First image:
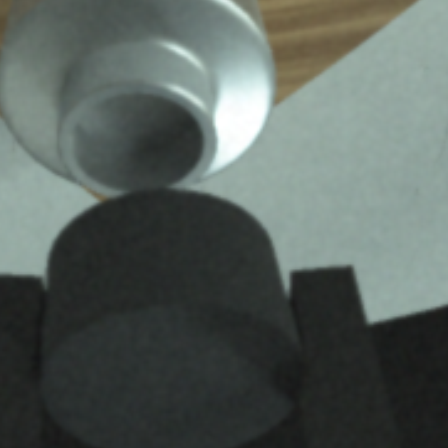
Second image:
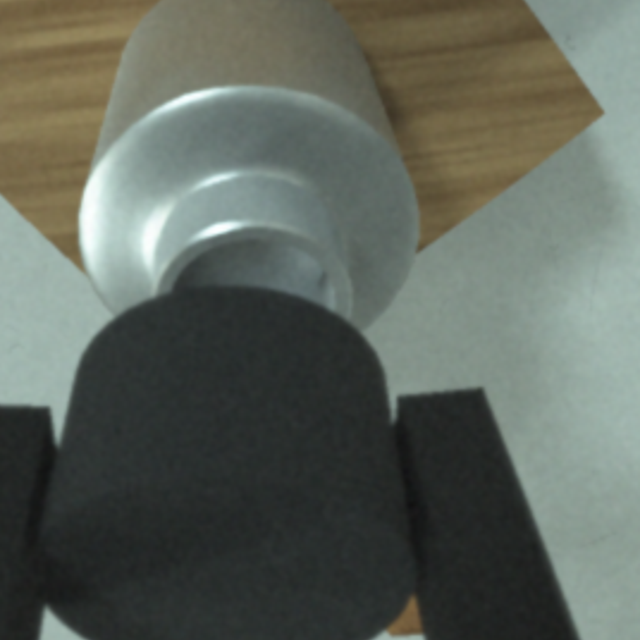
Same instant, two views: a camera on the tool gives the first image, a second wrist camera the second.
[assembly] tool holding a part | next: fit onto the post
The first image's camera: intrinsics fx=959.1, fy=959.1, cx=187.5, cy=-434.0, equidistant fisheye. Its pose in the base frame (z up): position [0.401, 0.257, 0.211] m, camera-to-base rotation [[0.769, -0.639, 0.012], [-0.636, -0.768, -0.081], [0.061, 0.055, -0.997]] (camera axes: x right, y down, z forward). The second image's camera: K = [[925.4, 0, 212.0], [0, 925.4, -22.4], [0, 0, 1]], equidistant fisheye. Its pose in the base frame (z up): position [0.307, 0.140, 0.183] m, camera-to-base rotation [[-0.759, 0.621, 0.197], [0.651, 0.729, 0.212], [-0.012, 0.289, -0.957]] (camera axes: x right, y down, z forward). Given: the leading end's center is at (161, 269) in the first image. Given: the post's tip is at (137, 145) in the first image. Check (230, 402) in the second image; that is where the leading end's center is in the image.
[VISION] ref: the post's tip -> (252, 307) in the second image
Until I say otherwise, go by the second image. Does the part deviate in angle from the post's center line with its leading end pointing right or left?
right
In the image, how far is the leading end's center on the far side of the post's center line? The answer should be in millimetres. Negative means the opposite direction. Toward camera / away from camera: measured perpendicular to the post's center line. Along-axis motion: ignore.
-5.0
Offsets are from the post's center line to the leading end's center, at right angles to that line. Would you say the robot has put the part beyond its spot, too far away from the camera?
No
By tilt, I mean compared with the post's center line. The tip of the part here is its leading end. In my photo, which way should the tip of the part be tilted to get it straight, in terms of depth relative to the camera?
Away from the camera
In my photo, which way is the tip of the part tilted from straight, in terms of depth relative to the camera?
Toward the camera
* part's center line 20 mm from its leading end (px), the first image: (174, 383)
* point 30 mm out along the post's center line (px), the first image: (142, 293)
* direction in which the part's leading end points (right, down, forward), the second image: [0.04, -0.33, 0.94]
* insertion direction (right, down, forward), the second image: [0.01, -0.29, 0.96]
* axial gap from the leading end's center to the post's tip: 21.1 mm
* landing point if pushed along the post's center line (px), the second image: (229, 272)
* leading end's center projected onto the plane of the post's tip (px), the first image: (155, 170)
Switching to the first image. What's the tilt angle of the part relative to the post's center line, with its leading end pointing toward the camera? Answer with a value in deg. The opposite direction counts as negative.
-2
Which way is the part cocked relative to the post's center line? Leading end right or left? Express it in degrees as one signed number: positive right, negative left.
-2
